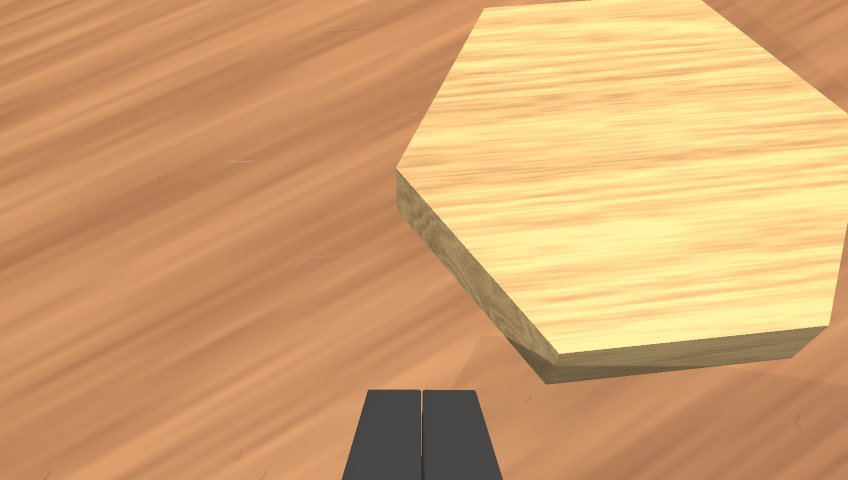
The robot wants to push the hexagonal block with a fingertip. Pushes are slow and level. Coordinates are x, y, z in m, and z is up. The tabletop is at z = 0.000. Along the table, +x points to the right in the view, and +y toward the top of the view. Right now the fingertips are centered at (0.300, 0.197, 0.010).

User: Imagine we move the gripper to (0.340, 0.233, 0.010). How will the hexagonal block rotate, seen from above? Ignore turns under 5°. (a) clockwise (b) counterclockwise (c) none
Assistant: b

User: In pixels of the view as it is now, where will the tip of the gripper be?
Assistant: (655, 249)

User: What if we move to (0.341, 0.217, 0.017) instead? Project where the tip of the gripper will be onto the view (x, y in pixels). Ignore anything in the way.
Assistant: (686, 314)

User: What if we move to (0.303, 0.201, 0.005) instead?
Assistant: (442, 436)
